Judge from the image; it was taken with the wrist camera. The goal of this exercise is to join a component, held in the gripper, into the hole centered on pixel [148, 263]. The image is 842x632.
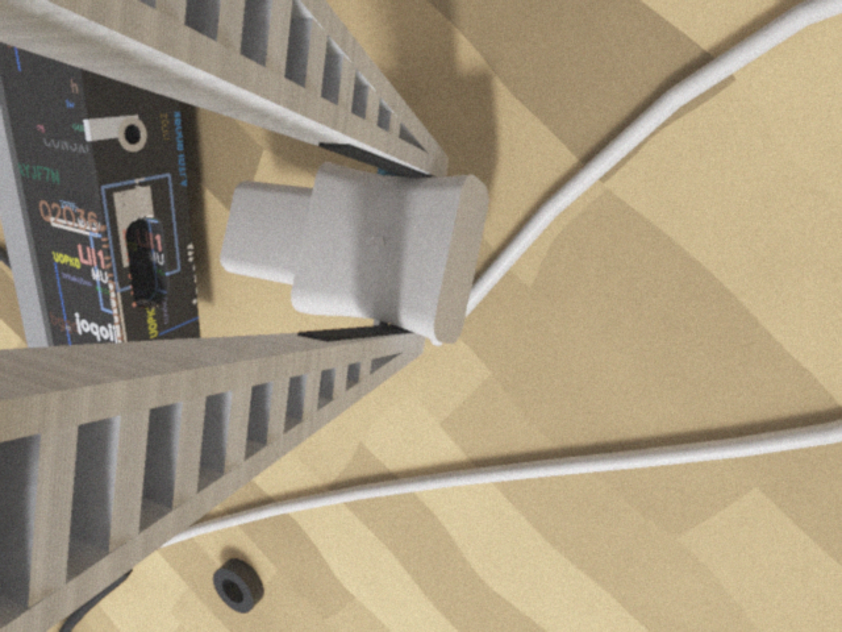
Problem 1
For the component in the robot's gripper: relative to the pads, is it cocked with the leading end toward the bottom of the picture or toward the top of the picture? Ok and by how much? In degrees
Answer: up, 1 degree
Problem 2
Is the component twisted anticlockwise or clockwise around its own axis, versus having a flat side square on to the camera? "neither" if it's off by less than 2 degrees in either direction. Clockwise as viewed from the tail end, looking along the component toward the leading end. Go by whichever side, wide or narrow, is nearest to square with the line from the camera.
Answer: clockwise
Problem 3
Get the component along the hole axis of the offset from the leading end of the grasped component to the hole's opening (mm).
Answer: 28 mm
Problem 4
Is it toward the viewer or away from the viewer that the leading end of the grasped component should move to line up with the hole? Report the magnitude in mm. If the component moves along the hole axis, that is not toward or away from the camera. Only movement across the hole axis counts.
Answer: away, 3 mm
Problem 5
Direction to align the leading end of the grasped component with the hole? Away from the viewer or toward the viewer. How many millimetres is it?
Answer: away, 3 mm
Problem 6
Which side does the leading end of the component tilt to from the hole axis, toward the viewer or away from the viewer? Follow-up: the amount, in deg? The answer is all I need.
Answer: away, 1 degree
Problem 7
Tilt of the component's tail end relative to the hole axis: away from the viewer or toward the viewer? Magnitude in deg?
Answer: toward, 1 degree
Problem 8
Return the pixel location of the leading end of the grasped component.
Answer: (239, 227)
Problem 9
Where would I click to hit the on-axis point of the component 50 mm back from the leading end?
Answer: (436, 257)
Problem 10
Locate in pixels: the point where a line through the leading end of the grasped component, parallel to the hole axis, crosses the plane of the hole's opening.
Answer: (153, 208)
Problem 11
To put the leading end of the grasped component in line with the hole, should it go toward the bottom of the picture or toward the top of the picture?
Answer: down
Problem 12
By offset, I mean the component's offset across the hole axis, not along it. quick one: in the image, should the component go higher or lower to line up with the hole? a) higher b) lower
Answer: b
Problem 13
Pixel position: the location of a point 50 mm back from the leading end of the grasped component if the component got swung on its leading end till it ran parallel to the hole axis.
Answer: (436, 270)
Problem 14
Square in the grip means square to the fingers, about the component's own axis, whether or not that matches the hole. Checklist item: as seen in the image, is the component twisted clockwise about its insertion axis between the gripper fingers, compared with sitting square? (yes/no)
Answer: Yes
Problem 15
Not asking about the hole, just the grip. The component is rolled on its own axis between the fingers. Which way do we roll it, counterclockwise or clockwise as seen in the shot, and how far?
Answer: Counterclockwise, 8°
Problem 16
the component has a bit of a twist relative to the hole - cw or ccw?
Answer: cw
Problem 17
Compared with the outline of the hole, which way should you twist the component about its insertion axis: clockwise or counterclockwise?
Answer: Twist it counterclockwise.
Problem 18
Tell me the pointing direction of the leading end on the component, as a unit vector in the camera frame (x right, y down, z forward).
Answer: [-0.88, -0.18, 0.43]
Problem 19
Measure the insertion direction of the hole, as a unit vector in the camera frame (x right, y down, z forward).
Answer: [-0.88, -0.23, 0.41]
